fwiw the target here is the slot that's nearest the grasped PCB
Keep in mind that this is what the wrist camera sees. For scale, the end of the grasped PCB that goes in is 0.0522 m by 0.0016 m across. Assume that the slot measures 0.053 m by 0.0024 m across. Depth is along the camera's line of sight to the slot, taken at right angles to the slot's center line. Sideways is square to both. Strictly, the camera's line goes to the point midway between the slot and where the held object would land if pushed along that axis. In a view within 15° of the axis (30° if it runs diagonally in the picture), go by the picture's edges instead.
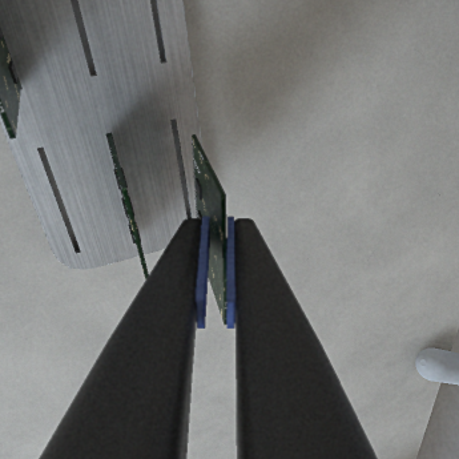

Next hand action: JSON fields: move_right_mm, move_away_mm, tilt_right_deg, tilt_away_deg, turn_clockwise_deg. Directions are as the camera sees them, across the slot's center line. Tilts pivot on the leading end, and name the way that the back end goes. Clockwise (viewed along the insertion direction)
{"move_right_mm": -1.6, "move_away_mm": -0.2, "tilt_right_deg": 3, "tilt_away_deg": 4, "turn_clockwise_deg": -5}

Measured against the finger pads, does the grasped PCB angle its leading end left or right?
Left

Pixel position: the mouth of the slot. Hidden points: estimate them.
[182, 175]

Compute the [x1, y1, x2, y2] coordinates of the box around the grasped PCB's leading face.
[191, 135, 201, 245]

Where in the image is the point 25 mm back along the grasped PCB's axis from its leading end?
[209, 226]

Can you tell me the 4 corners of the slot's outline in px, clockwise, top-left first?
[170, 119], [176, 118], [193, 222], [188, 224]

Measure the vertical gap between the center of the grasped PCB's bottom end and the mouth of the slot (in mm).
18.4

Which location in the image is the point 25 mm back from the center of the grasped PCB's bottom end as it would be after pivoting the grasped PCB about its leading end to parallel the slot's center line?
[214, 228]

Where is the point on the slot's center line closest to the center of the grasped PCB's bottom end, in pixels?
[193, 196]

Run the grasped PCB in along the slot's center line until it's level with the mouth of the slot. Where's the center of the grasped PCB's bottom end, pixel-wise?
[186, 174]
